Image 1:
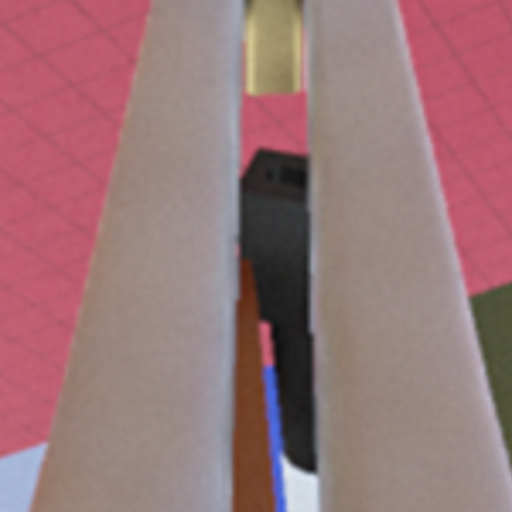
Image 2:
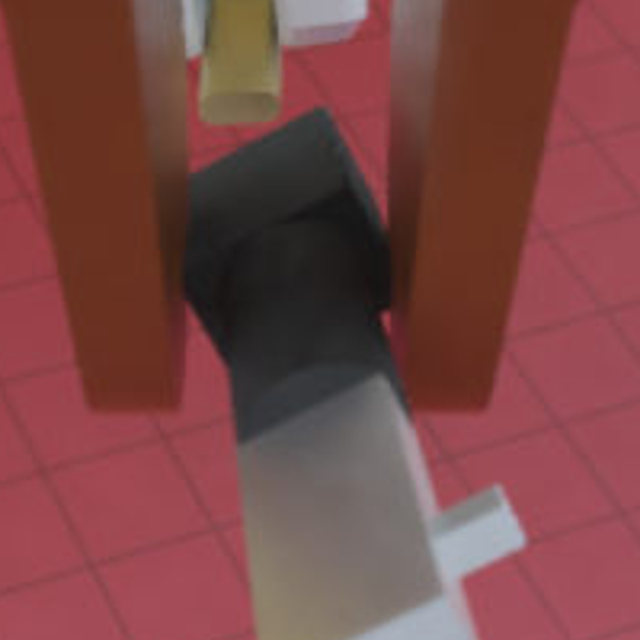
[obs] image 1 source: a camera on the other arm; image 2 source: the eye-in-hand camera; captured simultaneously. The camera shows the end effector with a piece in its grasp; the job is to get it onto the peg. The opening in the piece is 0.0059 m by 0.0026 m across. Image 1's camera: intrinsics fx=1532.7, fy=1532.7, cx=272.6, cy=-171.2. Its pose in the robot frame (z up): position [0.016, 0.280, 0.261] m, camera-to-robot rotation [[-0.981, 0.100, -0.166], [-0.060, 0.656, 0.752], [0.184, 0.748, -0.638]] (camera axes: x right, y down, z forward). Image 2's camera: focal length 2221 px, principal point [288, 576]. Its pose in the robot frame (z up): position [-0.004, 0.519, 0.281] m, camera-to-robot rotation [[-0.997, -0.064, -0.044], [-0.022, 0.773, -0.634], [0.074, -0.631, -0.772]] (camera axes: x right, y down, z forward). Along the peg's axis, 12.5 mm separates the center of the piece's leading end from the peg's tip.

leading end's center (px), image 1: [295, 177]
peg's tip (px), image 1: [273, 86]
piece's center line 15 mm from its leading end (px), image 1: [305, 293]
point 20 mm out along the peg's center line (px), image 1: [271, 235]
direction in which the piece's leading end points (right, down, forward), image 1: [-0.08, -0.89, -0.44]
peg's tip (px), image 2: [239, 108]
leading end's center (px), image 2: [273, 195]
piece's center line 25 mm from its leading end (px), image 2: [305, 345]
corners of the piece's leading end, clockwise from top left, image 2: [166, 184], [324, 100], [379, 206], [224, 287]
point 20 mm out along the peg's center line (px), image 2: [232, 243]
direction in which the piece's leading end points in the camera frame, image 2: [-0.07, -0.46, 0.89]
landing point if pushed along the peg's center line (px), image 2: [274, 114]
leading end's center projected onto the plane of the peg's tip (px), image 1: [297, 81]

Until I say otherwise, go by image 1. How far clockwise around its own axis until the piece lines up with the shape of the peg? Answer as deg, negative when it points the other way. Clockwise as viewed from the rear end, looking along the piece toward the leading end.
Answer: 24

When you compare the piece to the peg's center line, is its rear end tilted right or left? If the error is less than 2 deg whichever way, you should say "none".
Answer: right

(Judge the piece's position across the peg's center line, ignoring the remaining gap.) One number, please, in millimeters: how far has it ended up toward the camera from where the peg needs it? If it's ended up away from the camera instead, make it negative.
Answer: -1 mm

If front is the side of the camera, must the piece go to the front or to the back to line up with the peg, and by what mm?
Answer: To the front, 1 mm.

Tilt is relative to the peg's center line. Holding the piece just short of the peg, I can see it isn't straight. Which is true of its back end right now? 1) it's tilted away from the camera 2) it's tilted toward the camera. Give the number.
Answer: 2

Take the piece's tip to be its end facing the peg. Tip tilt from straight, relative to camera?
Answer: 7° away from the camera.

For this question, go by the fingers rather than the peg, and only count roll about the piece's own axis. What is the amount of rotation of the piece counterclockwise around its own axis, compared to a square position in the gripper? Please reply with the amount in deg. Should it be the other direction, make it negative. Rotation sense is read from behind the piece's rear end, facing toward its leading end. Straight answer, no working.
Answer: 27
